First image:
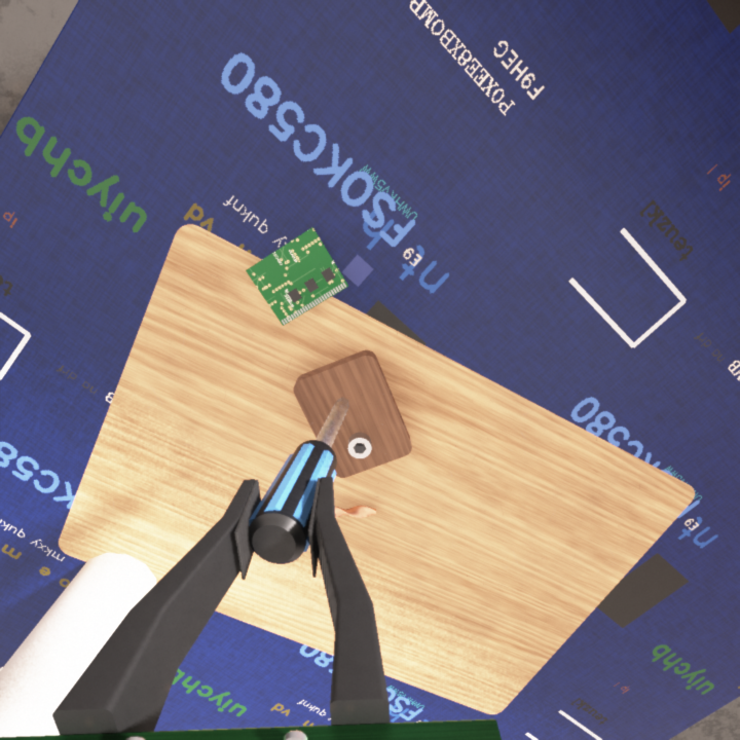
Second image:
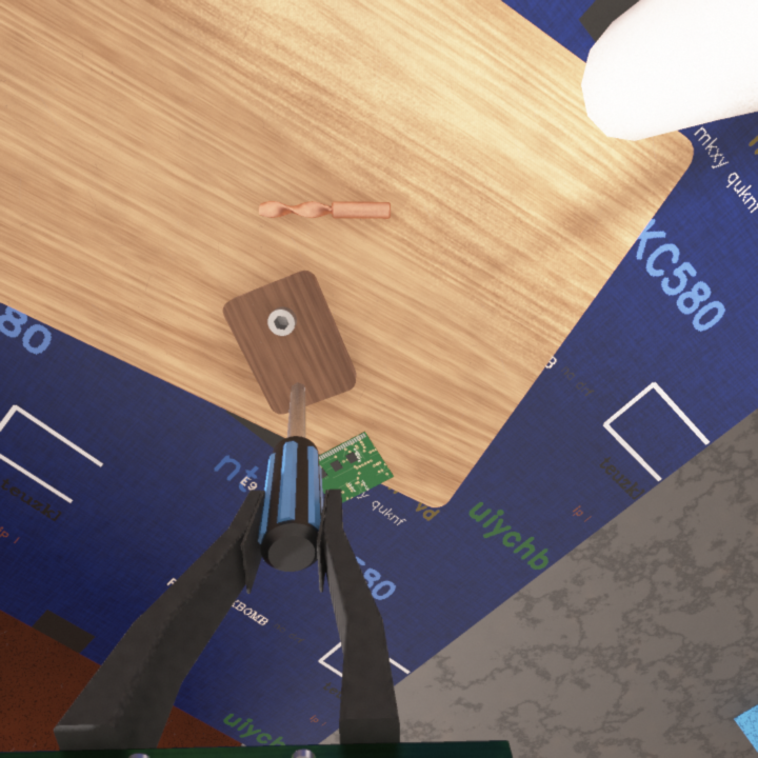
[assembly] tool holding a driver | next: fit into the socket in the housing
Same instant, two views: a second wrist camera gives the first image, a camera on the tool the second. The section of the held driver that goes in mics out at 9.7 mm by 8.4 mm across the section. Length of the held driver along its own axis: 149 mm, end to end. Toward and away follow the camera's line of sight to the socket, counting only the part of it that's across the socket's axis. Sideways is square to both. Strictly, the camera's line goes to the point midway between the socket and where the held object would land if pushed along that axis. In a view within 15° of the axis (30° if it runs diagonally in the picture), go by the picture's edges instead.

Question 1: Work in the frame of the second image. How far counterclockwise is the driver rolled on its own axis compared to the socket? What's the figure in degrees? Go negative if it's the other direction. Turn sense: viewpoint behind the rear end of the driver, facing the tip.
-20
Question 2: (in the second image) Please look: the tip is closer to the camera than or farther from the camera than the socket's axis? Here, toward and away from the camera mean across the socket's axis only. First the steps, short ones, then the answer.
The second image: tip at (298, 388), socket at (281, 322)
The first image: tip at (343, 403), socket at (359, 448)
Let g be the gap along the axis, d the offset away from the second image's camera, and s the offset to the right in the second image
s ≈ 30.4 mm
In the second image it looks 27.0 mm out along the axis: 0.29 g + 0.94 d - 0.16 s = 27.0
In the first image it looks -30.6 mm out along the axis: 0.49 g - 0.77 d - 0.42 s = -30.6
Solving: g = 11.4 mm, d = 30.4 mm
Answer: farther
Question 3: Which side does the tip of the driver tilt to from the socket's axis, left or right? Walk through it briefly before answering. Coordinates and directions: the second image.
Tip at (298, 388)
50 mm back along its center line: (296, 424)
If it were straight, that would be at (285, 420)
The difference has a component of 12.0 px right
At about 1.8 px/mm, that's 12.0 / 1.8 = 6.7 mm
Its rear end leans asin(6.7 / 50) = 8° that way, so its tip points left
Answer: left
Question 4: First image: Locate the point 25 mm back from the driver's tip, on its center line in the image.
(336, 416)
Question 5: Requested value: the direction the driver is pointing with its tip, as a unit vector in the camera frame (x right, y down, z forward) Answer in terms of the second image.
[-0.15, -0.38, 0.91]
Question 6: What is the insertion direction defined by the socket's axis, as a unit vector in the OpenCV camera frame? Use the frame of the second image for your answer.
[-0.02, -0.34, 0.94]
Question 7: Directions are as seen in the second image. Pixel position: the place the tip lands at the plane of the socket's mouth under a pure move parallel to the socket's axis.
(300, 382)
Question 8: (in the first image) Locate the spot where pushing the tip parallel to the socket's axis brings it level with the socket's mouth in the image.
(343, 396)
